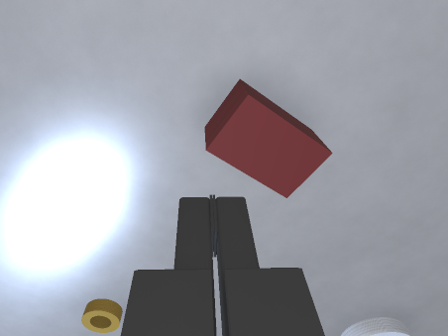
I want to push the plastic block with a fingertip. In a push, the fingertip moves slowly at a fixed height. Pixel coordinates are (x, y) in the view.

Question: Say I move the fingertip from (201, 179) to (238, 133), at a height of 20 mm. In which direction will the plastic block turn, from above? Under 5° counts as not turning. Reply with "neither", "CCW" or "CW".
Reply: CW
